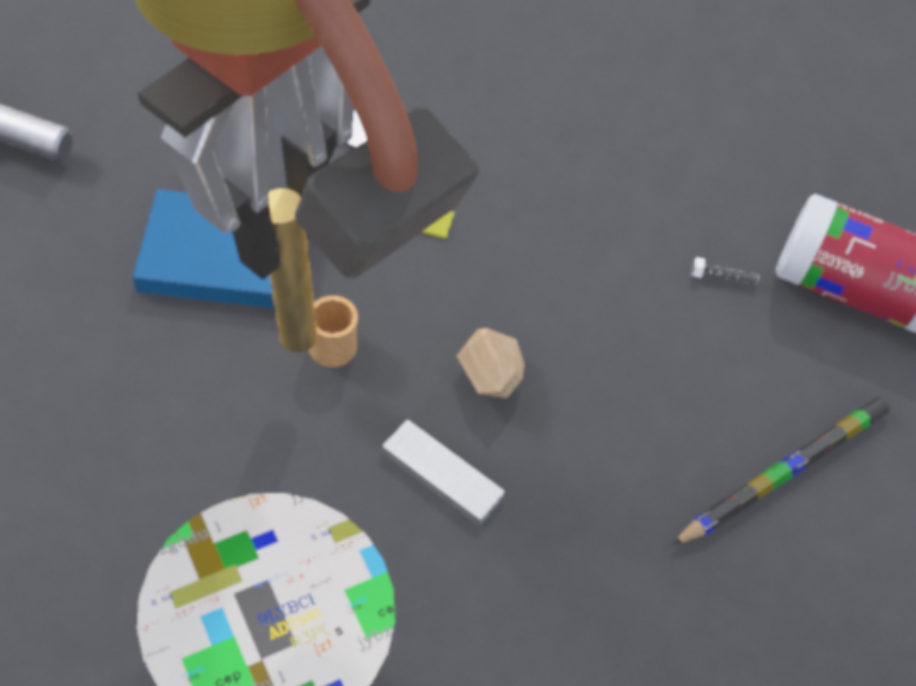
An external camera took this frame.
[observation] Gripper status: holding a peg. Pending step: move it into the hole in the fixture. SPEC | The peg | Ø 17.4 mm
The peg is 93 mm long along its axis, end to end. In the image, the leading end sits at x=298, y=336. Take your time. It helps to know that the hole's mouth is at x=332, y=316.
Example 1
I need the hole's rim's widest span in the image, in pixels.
40 px
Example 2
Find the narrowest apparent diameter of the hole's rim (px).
33 px
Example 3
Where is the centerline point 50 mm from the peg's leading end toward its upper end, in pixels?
x=289, y=271
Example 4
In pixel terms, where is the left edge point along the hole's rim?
x=312, y=316
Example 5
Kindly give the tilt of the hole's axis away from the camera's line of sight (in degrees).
34°
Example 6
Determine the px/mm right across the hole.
2.1
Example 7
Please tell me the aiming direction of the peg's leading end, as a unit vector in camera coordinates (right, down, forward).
[0.01, 0.53, 0.85]
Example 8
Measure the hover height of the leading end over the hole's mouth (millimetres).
7 mm
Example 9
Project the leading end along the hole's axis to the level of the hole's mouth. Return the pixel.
x=299, y=345
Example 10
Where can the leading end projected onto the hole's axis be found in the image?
x=332, y=307
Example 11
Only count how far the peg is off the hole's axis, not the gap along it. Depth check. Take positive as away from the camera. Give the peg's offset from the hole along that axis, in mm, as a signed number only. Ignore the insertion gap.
-16
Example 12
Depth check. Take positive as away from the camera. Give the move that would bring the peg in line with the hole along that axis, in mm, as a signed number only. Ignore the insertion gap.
+16
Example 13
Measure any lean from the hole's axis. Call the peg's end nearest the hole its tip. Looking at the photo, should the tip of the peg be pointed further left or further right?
It should be pointed further left.
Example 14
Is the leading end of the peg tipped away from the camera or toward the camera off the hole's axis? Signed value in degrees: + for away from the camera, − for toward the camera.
-1
